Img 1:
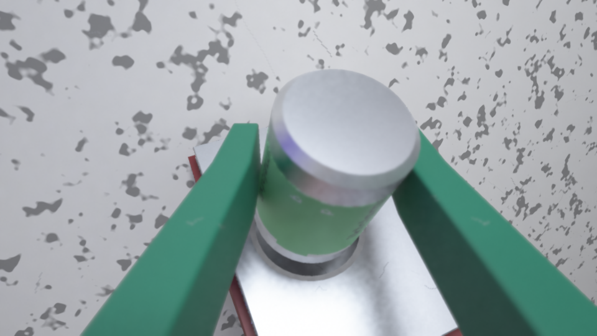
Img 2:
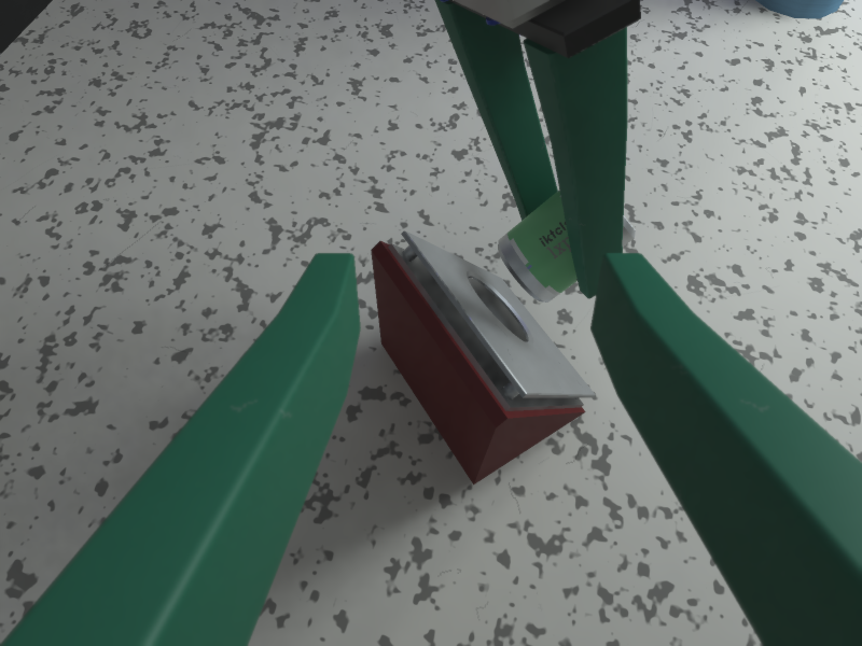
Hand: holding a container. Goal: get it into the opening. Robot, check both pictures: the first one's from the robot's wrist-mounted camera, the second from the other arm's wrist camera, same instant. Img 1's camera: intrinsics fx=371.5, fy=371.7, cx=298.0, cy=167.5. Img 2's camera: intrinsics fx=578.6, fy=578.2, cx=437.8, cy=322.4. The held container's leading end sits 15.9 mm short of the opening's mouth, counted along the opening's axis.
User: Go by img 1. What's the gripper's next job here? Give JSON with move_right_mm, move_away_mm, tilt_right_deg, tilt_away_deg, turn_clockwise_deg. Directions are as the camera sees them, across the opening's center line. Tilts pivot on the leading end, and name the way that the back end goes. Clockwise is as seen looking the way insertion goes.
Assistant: {"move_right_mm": 1.2, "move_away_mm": 4.9, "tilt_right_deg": -6, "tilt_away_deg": -1, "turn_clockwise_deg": 0}
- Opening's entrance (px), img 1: (308, 222)
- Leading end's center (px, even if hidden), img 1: (306, 213)
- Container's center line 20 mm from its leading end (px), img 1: (321, 179)
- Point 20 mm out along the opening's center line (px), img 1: (315, 194)
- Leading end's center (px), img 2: (520, 273)
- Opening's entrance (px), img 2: (500, 306)
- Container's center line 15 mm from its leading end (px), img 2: (549, 250)
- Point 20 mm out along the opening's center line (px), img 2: (536, 275)
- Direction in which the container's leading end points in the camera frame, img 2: [-0.73, 0.58, 0.36]
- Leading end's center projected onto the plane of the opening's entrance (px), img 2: (492, 298)
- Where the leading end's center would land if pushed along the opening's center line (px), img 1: (301, 234)
